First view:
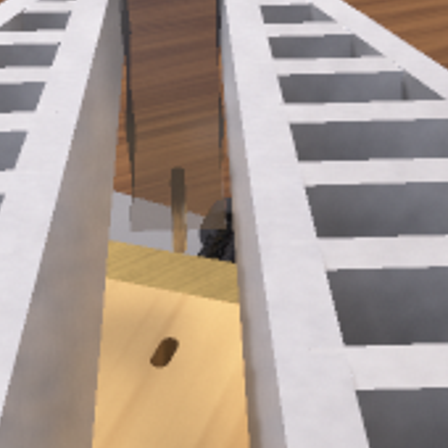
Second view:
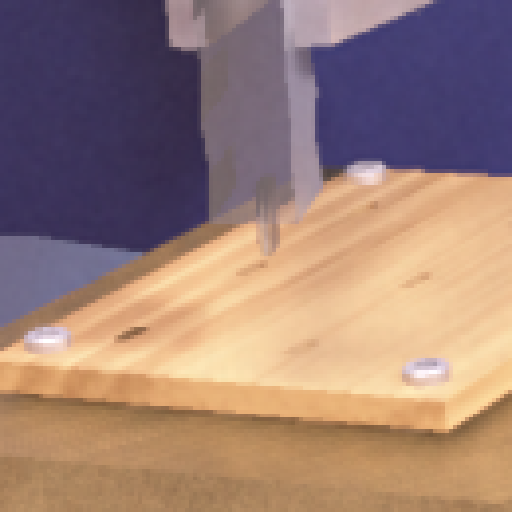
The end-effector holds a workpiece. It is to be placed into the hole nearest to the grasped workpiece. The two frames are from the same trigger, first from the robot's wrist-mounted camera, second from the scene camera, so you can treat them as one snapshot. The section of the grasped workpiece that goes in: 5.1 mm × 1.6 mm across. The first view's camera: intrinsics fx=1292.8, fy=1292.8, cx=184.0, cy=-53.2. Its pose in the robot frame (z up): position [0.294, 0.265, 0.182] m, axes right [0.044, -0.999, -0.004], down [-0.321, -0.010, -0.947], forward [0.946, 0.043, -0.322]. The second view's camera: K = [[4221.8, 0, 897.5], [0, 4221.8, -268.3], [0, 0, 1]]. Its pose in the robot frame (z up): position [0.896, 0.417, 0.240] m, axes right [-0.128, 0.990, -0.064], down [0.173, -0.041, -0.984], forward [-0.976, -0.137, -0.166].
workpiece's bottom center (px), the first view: (180, 242)
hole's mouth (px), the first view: (164, 352)
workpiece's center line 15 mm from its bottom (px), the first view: (175, 124)
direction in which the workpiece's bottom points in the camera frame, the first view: [0.03, 0.96, 0.29]
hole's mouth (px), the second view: (300, 347)
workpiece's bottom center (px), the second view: (269, 249)
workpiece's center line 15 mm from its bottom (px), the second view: (261, 128)
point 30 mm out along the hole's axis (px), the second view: (277, 105)
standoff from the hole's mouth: 13.2 mm
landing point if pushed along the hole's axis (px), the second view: (279, 355)
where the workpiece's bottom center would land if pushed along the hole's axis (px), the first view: (180, 337)
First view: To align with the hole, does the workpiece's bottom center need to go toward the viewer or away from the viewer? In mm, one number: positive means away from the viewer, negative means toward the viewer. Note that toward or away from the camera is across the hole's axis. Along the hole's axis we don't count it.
-2.8
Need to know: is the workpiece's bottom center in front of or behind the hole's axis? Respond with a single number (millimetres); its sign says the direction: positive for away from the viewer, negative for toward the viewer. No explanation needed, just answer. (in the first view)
2.8
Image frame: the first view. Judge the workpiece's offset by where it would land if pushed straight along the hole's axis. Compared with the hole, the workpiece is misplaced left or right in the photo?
Right
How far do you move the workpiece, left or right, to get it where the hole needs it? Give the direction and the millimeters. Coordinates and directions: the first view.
1.9 mm left
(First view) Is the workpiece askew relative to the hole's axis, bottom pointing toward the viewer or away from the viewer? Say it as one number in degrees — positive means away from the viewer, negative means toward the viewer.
-2
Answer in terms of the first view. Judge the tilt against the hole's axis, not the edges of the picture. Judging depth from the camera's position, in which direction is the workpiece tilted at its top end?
Away from the camera's position
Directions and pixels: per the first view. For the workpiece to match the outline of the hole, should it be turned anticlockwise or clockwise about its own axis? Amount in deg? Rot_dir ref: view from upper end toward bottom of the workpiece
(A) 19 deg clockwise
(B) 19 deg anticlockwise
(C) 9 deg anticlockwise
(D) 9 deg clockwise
A
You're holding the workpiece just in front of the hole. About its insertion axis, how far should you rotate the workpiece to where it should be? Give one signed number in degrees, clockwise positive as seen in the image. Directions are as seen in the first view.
+19°
